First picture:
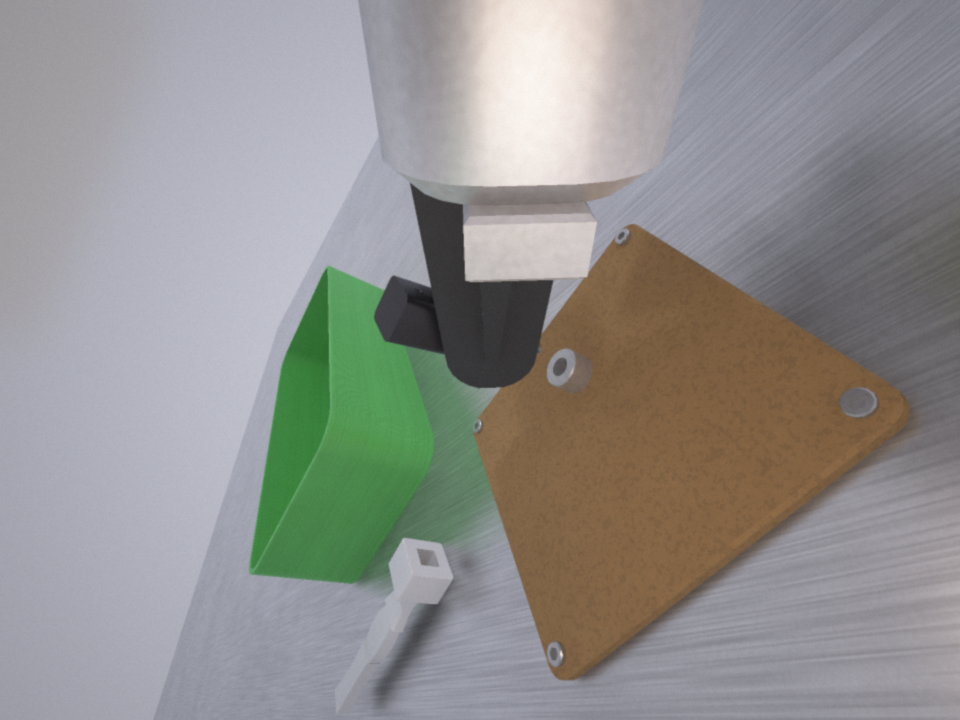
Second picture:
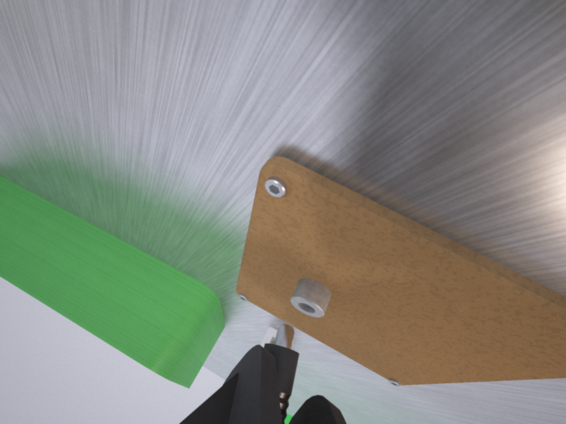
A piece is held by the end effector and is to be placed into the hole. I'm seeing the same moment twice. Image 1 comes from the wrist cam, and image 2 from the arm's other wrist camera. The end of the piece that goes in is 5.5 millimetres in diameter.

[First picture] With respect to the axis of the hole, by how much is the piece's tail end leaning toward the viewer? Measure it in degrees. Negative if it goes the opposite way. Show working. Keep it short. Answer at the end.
If it were straight, the piece would be seen about 55° from end-on
It's seen about 46° from end-on
Its tail end leans 55 - 46 = 9° toward the viewer, so its tip points away from the viewer
Answer: 9

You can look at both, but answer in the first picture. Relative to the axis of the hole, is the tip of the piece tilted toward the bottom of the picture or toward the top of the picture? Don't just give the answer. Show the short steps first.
Tip at (536, 348)
50 mm back along its center line: (393, 308)
If it were straight, that would be at (390, 281)
The difference has a component of 23.4 px toward the bottom of the picture
At about 4.01 px/mm, that's 23.4 / 4.01 = 5.8 mm
Its tail end leans asin(5.8 / 50) = 7° that way, so its tip points toward the top of the picture
Answer: Up

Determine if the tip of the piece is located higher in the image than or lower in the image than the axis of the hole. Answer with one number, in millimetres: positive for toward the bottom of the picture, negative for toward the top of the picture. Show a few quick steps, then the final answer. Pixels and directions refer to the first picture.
Tip at (536, 348), hole at (559, 366)
Gap along the axis ≈ 8.7 mm
Pushed straight in, it lands at (557, 357)
Its miss has a component of 7.0 px toward the top of the picture
Scale that way ≈ 3.16 px/mm
Offset = 7.0 / 3.16 = 2.2 mm
Answer: -2.2

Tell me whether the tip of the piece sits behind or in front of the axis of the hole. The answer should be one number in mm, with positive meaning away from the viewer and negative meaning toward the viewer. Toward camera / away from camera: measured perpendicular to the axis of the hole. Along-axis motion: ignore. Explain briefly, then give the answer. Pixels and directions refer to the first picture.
The first picture: tip at (536, 348), hole at (559, 366)
The second picture: tip at (287, 325), hole at (306, 308)
Let g be the gap along the axis, d the offset away from the first picture's camera, and s the offset downward in the first picture
s ≈ -2.2 mm
In the first picture it looks 8.8 mm out along the axis: 0.78 g + 0.62 d + 0.01 s = 8.8
In the second picture it looks -3.6 mm across the axis (right is positive): -0.98 d + 0.21 s = -3.6
Solving: g = 8.8 mm, d = 3.2 mm
Answer: 3.2
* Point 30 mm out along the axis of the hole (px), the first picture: (482, 332)
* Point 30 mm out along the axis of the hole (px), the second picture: (267, 405)
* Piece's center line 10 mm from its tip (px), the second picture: (279, 359)
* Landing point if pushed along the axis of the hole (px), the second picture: (297, 301)

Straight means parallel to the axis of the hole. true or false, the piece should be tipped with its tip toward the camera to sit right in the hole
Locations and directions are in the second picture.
false
